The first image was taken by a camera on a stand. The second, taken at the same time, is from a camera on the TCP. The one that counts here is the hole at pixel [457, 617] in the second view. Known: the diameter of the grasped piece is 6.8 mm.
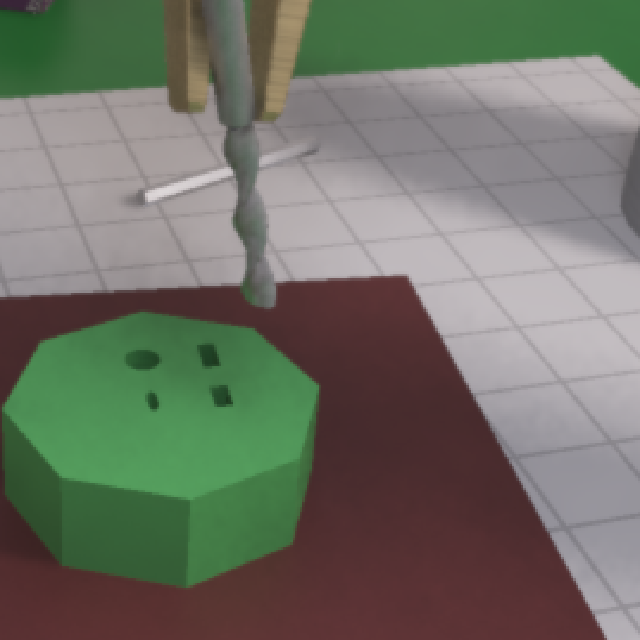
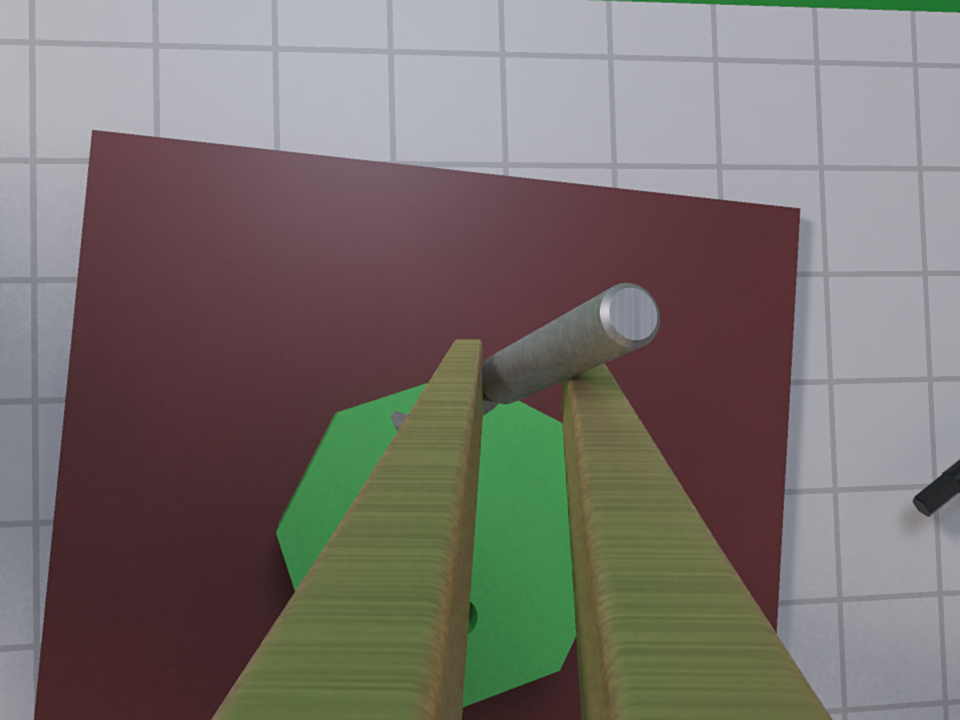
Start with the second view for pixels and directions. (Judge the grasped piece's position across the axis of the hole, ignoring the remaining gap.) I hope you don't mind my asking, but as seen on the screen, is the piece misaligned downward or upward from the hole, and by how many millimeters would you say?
Upward, 39 mm
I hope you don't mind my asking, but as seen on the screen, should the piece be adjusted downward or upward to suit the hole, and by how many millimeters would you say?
Downward, 39 mm
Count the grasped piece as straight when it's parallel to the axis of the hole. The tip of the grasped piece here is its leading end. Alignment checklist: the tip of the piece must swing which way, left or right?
right
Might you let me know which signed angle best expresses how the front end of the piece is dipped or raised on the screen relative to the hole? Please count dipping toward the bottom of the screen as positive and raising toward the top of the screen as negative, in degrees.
+9°
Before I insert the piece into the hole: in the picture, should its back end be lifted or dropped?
Dropped
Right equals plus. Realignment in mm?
14 mm
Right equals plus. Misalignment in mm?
-14 mm
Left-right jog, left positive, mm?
-14 mm
